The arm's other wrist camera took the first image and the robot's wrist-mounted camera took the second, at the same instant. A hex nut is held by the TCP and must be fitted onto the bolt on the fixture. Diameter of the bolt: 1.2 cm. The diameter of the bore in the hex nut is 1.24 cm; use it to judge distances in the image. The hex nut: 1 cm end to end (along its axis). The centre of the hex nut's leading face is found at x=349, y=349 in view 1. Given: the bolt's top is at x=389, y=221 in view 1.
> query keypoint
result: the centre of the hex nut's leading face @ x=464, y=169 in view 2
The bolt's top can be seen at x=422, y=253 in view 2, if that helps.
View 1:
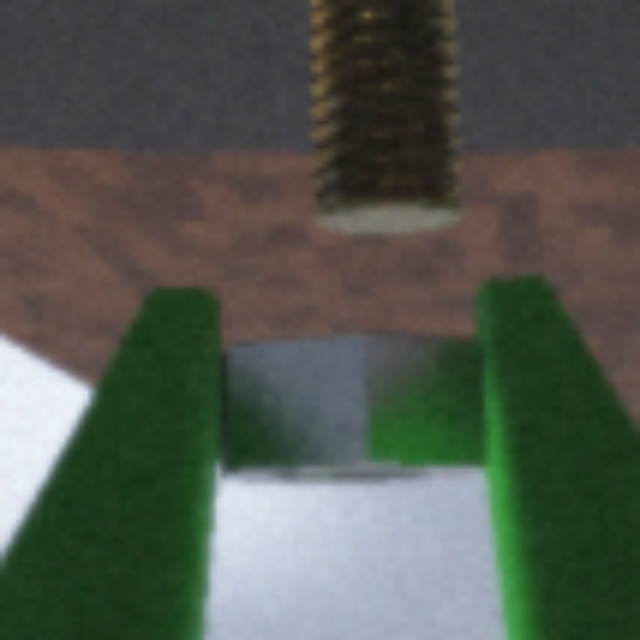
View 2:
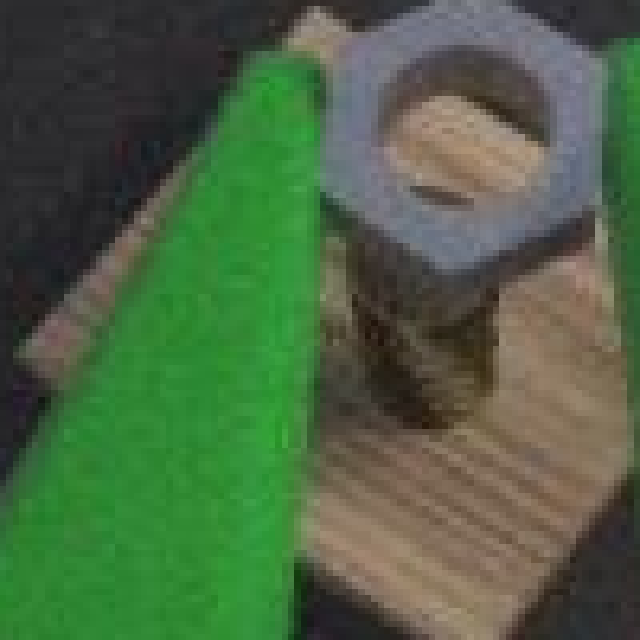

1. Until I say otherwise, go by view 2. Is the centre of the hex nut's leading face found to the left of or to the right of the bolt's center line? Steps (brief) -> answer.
Leading end at x=464, y=169, bolt at x=422, y=253
Gap along the axis ≈ 9.7 mm
Pushed straight on, it lands at x=464, y=207
Its miss has a component of 43.9 px right
Scale that way ≈ 13.29 px/mm
Offset = 43.9 / 13.29 = 3.3 mm
=> right
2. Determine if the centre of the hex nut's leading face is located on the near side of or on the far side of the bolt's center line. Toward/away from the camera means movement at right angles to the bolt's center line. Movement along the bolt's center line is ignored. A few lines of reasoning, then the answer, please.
View 2: leading end at x=464, y=169, bolt at x=422, y=253
View 1: leading end at x=349, y=349, bolt at x=389, y=221
Let g be the gap along the axis, d the offset away from view 2's camera, and s the offset to the right in view 2
s ≈ 3.3 mm
In view 2 it looks 6.2 mm out along the axis: 0.28 g + 0.96 d - 0.03 s = 6.2
In view 1 it looks 10.3 mm out along the axis: 0.98 g + 0.19 d = 10.3
Solving: g = 9.8 mm, d = 3.7 mm
=> far side
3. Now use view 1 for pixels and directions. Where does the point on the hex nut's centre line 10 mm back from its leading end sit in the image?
x=351, y=473
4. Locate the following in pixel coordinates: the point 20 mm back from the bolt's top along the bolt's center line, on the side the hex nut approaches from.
x=395, y=471
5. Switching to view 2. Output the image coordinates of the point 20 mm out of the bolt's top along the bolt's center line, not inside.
x=416, y=176
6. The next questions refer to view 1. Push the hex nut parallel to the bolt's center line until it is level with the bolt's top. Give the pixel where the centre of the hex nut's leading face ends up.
x=347, y=231
